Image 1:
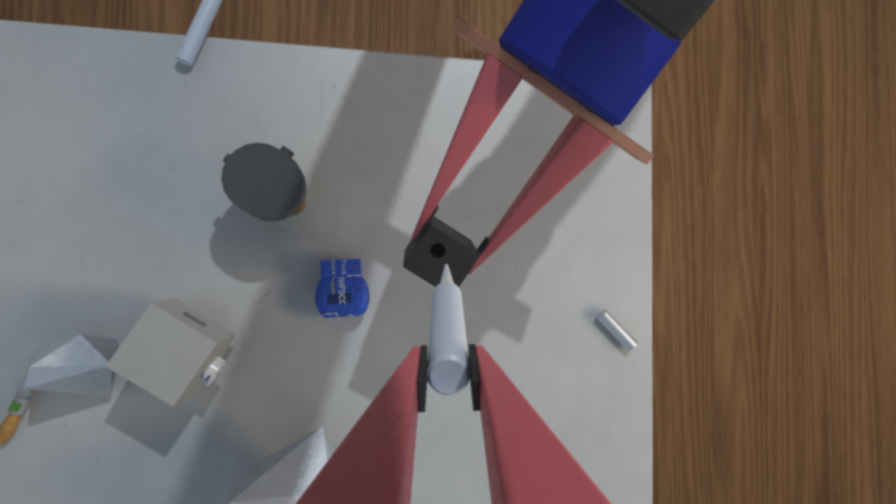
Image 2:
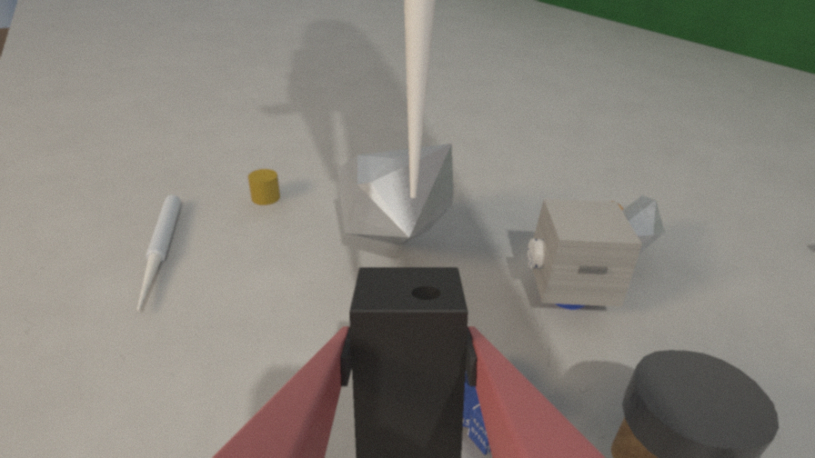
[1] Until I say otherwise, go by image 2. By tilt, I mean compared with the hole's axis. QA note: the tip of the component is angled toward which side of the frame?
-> Left

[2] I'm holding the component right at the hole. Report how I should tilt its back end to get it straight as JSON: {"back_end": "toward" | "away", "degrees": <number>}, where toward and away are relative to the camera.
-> {"back_end": "toward", "degrees": 3}

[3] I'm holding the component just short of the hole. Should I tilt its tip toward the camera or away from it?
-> Away from the camera.

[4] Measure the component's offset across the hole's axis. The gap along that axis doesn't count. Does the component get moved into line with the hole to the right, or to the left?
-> right

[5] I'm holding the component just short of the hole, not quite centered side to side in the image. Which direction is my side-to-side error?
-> Leftward.

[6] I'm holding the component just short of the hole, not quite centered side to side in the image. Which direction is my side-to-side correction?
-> Rightward.
